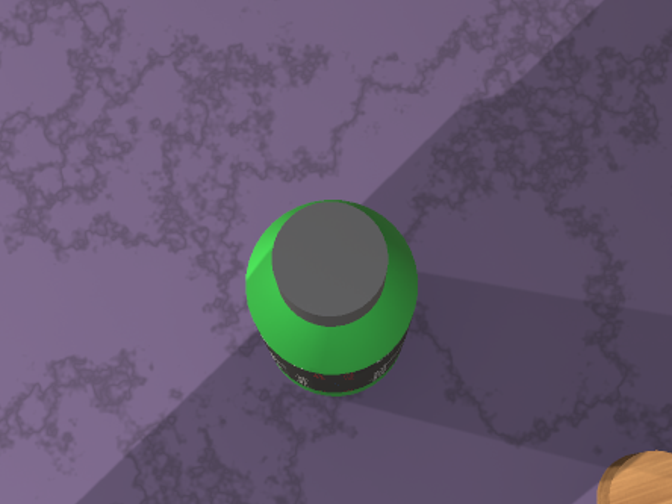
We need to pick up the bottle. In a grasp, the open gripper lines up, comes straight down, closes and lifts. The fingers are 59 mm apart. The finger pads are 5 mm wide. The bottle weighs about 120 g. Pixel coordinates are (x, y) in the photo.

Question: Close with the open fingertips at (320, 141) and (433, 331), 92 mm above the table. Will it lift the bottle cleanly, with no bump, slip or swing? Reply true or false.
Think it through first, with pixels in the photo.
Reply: Way in: clear.
The fingers overlap it by 29 mm from their tips.
They meet a corner or a slope.
That's too steep for friction to hold.
Answer: false
